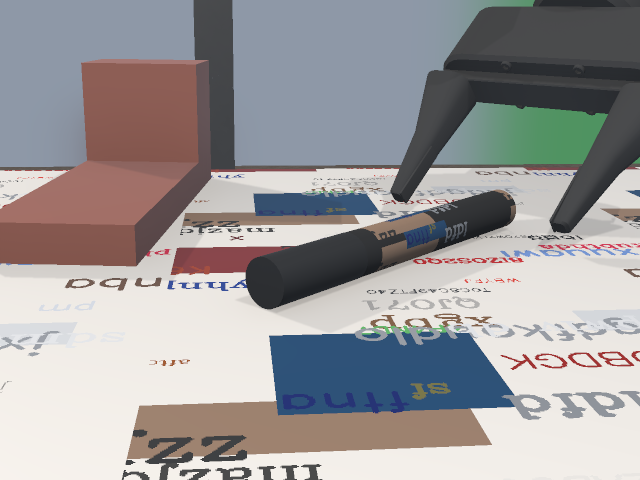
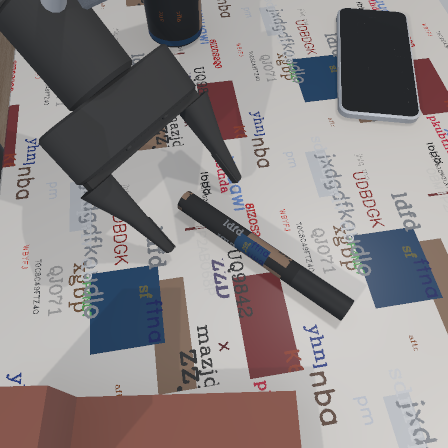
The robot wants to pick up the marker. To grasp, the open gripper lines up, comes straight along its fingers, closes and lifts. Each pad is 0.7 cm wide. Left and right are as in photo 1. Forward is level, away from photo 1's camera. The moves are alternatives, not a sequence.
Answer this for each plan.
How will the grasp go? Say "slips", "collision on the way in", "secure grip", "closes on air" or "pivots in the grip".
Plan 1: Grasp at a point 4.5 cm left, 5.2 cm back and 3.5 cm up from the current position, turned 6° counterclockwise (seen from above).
closes on air
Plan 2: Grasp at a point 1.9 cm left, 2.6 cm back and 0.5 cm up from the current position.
slips
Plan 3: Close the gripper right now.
secure grip
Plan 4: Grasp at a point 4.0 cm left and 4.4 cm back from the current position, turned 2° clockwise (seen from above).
secure grip
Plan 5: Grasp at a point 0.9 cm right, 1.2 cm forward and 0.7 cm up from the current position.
slips
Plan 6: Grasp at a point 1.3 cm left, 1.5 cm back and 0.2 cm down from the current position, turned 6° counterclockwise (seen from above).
secure grip
